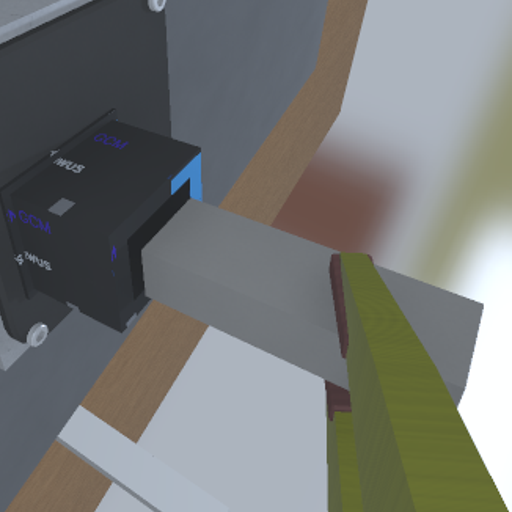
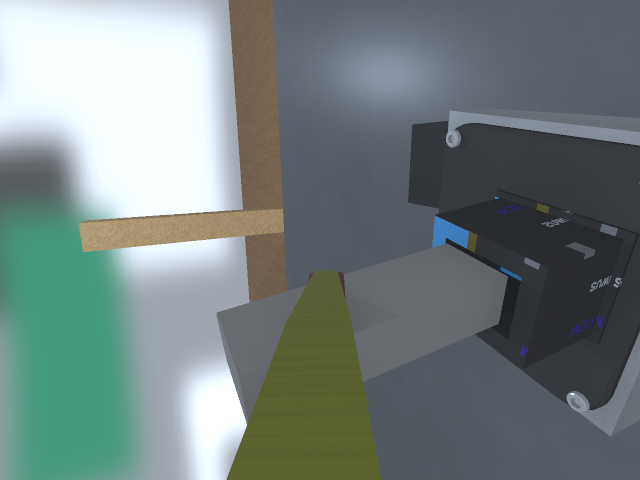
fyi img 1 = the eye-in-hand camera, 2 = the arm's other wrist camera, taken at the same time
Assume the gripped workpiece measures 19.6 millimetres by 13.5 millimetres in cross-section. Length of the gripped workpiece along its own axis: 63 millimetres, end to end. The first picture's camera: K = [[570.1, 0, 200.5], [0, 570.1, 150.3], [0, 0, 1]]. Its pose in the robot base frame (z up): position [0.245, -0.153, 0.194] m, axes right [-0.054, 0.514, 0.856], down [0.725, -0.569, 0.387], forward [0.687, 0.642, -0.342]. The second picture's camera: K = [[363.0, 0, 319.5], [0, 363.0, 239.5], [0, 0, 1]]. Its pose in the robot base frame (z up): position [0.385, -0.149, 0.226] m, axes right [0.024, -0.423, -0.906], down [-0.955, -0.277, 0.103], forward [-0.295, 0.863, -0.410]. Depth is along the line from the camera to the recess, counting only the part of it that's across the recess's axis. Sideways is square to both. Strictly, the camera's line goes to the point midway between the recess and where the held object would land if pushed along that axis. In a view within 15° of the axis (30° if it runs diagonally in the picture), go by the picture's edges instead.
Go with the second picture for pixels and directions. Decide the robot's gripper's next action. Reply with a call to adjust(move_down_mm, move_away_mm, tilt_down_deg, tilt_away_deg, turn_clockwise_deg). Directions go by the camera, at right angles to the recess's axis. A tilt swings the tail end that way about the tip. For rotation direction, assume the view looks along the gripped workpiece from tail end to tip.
adjust(1.3, 1.2, 0, 0, 0)
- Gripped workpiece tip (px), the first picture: (168, 245)
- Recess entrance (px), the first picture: (162, 237)
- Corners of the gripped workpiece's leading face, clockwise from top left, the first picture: (190, 197), (191, 241), (144, 295), (140, 250)
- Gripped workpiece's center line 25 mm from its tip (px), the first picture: (270, 287)
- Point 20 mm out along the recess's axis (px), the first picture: (243, 270)
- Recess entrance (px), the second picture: (475, 285)
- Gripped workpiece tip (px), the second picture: (472, 281)
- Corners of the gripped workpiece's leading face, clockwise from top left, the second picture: (447, 243), (508, 276), (499, 323), (443, 284)
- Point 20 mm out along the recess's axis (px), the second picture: (412, 308)
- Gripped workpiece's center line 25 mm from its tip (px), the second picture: (390, 310)
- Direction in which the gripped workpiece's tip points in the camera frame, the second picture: [0.91, -0.23, 0.35]
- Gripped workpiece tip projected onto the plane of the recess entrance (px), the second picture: (475, 279)
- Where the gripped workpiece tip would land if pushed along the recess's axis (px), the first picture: (163, 243)
